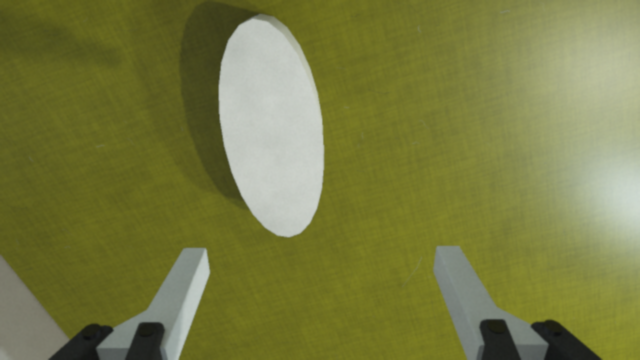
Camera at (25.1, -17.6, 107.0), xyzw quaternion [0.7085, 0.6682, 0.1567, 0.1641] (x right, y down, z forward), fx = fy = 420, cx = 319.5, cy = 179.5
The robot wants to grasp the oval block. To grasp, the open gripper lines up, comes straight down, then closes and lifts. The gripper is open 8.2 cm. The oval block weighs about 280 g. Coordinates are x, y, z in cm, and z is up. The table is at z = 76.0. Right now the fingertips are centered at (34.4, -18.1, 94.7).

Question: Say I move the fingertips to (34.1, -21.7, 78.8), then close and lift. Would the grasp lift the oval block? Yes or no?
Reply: Yes

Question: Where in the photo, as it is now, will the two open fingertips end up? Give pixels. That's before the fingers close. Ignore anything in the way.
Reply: (208, 120) and (326, 119)

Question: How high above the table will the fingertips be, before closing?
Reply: 2.8 cm
